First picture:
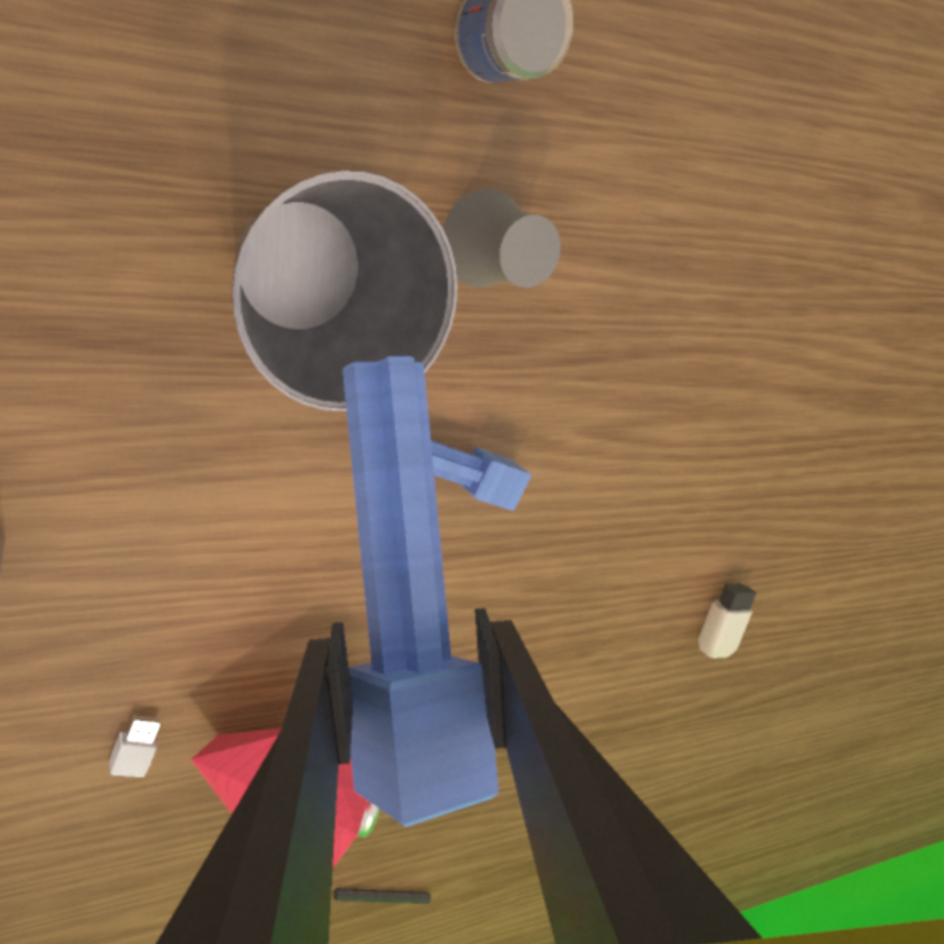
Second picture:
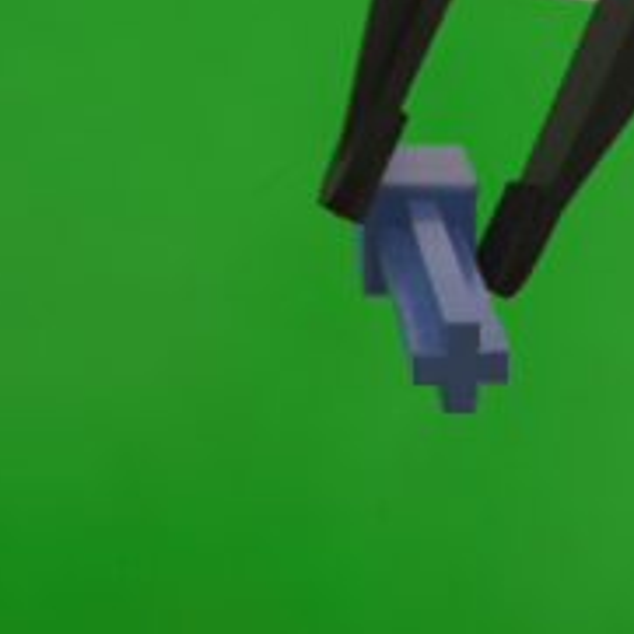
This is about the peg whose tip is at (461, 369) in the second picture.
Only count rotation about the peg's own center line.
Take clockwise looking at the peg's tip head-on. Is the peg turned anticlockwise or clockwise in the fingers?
Anticlockwise
